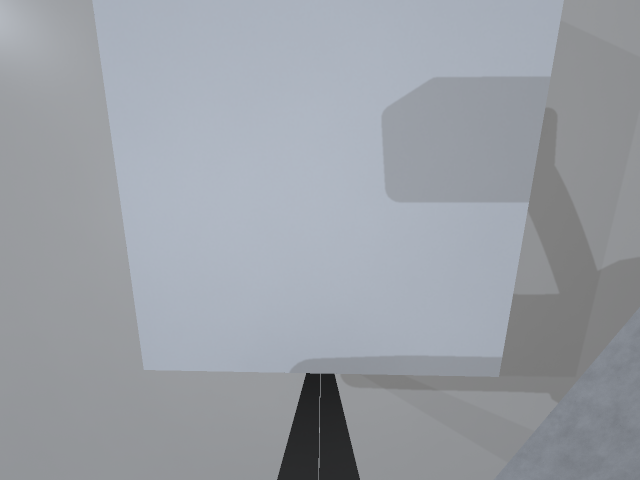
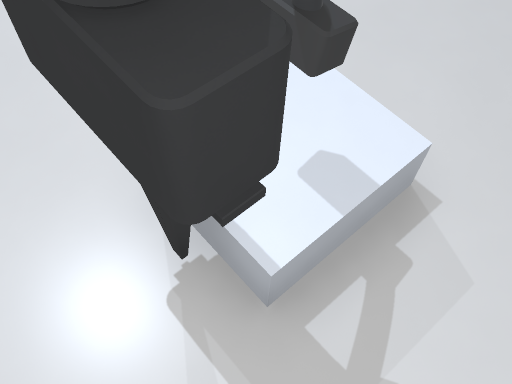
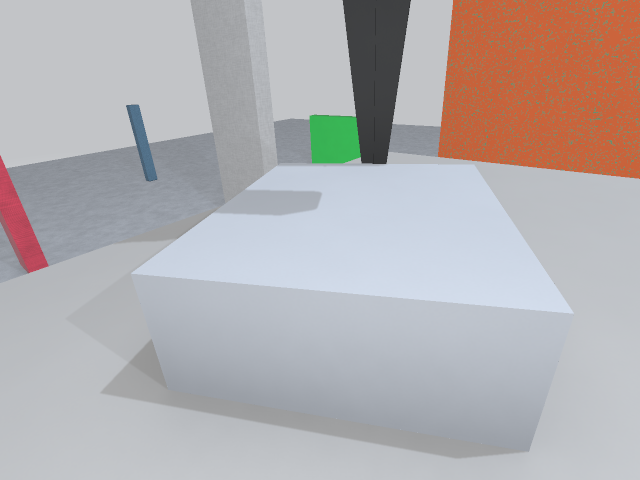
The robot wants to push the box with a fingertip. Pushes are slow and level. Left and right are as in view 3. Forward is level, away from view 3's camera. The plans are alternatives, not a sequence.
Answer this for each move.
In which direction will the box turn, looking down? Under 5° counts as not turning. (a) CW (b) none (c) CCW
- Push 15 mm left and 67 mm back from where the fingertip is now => b
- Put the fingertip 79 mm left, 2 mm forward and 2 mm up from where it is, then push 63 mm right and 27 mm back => a
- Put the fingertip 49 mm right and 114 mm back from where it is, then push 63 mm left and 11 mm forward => a
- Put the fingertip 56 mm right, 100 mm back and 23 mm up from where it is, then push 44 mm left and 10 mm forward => b
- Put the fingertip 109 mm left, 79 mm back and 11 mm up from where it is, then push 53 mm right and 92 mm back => c
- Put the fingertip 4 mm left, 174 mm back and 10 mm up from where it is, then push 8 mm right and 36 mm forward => c
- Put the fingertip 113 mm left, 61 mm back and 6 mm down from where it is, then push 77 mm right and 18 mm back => b
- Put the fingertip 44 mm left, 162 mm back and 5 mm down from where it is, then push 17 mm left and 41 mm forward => a
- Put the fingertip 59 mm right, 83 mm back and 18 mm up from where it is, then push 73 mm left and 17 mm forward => c
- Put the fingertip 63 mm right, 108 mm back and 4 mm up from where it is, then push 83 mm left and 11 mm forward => a
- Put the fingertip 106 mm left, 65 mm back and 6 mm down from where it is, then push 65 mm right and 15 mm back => b
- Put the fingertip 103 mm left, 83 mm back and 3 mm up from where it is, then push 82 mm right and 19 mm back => c
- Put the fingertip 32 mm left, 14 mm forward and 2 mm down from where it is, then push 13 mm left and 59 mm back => c
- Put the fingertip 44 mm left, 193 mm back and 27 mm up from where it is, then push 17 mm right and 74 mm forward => b
